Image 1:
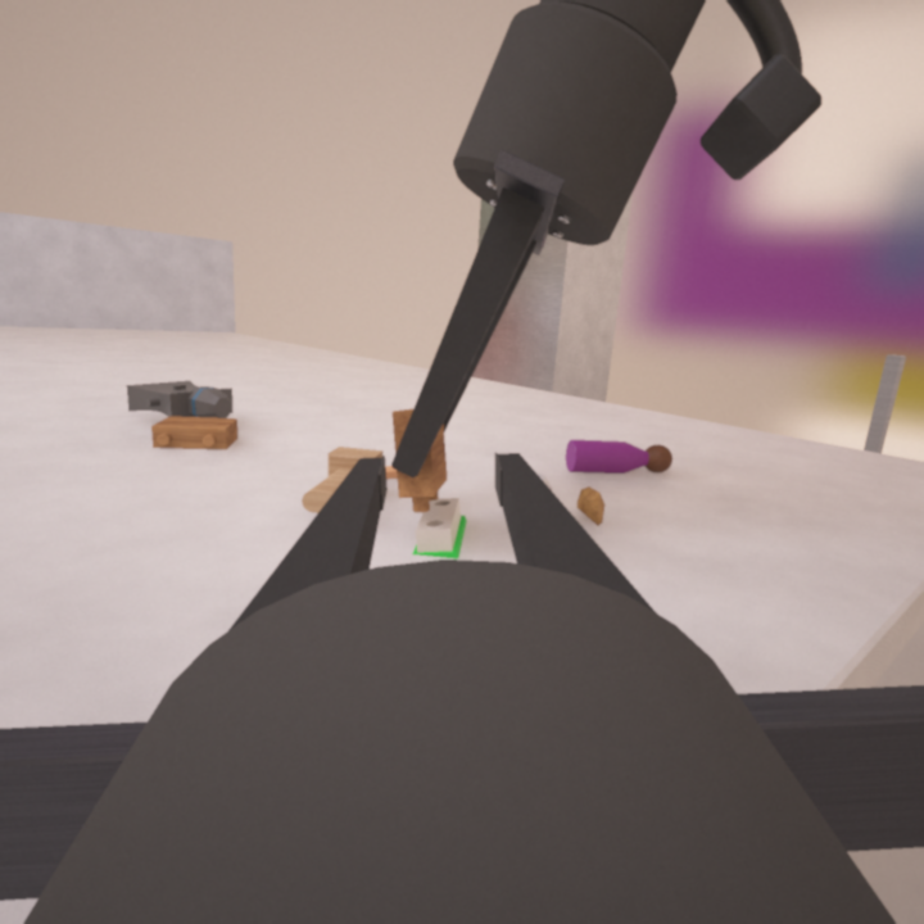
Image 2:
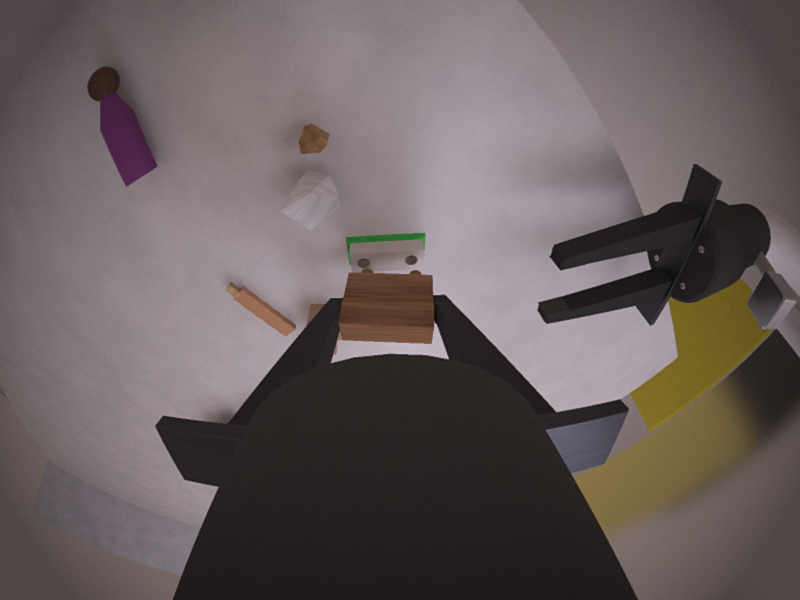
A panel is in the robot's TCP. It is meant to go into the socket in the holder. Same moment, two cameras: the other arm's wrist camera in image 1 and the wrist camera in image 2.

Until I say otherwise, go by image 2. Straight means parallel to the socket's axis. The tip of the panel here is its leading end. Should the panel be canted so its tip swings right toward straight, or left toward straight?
Left

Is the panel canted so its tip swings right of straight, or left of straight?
Right

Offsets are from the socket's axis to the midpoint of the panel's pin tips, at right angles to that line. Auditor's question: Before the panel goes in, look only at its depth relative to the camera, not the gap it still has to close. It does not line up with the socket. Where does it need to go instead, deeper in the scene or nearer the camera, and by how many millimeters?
Nearer the camera, 5.4 mm

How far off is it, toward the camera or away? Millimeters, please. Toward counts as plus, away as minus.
-5.4 mm

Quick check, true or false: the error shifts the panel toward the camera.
False

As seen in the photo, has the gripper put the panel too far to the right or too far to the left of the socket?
It has put it too far to the right.

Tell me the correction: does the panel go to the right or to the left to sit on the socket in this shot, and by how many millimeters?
To the left, 1.7 millimeters

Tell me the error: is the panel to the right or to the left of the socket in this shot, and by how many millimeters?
To the right, 1.7 millimeters
